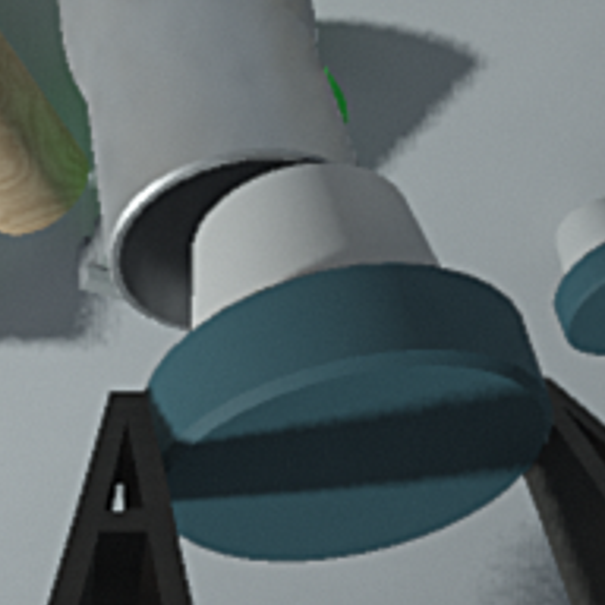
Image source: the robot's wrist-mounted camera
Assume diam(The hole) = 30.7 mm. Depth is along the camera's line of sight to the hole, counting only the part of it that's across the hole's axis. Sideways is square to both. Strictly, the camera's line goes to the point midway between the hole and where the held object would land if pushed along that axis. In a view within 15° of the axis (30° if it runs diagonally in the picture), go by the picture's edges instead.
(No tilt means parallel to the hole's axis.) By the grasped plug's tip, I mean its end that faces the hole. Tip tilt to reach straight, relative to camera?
1.7° away from the camera.
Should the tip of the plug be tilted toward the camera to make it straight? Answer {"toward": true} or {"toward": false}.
{"toward": false}
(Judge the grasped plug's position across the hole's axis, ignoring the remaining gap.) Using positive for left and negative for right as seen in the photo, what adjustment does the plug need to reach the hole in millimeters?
+7.2 mm
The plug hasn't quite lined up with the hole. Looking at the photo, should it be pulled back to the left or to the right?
It should be pulled back to the left.
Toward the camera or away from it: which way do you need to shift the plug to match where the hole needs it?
Away
